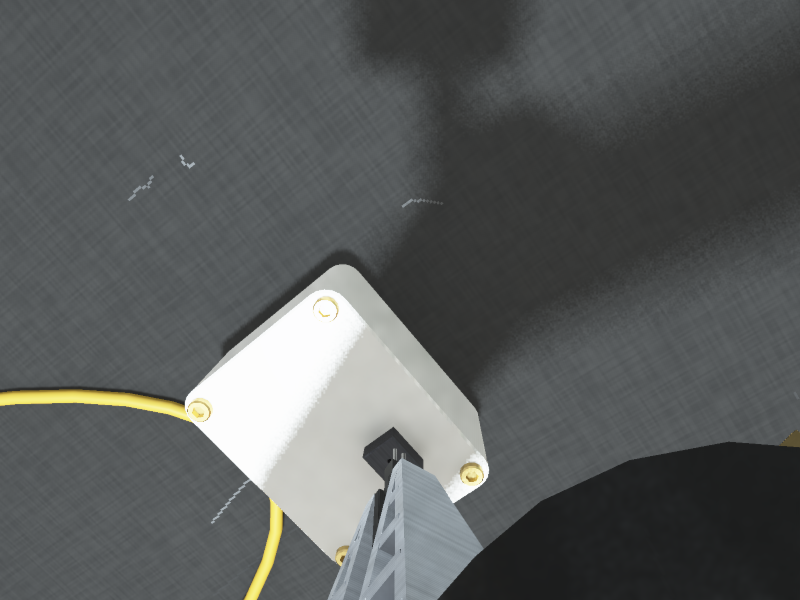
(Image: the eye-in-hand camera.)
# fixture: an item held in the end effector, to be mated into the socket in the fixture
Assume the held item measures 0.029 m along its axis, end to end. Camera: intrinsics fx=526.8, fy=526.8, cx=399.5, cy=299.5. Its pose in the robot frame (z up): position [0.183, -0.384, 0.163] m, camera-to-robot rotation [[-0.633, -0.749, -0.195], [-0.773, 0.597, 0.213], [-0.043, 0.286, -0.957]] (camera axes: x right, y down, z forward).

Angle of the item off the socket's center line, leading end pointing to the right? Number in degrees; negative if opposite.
-3
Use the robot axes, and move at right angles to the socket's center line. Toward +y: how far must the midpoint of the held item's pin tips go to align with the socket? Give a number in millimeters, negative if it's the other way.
9
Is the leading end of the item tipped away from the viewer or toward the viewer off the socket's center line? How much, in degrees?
Unclear from this view: probably between 30 degrees toward and 1 degree away. A closer look or another angle would help.
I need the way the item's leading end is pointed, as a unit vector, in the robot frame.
[0.07, 0.01, -1.00]
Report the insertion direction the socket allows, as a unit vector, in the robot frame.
[0.00, 0.00, -1.00]
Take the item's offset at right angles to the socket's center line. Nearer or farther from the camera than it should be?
nearer
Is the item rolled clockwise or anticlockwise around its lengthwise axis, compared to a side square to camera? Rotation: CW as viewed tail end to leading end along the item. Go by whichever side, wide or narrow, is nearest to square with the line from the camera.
clockwise
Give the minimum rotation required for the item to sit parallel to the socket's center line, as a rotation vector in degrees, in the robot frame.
[0, 4, 0]
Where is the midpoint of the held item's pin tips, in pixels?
(399, 452)
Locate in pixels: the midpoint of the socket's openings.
(392, 464)
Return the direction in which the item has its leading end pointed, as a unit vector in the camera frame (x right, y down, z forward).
[-0.01, -0.34, 0.94]
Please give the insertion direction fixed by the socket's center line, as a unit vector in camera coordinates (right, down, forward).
[0.04, -0.29, 0.96]
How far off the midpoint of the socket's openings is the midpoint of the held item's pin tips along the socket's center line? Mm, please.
11 mm
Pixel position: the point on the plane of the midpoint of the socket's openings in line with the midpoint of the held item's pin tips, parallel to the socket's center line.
(400, 430)
